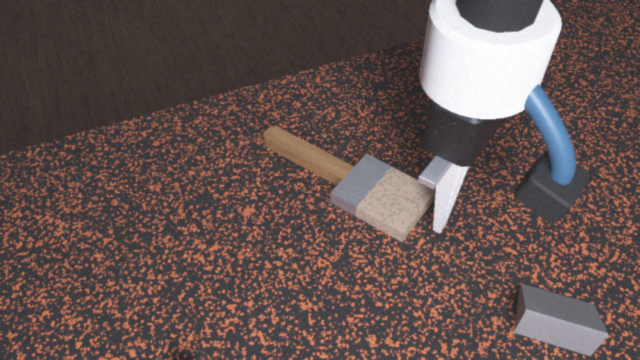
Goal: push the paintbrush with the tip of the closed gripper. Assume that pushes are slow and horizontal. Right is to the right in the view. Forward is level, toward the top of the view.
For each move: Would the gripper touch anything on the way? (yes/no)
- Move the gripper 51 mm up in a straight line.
no
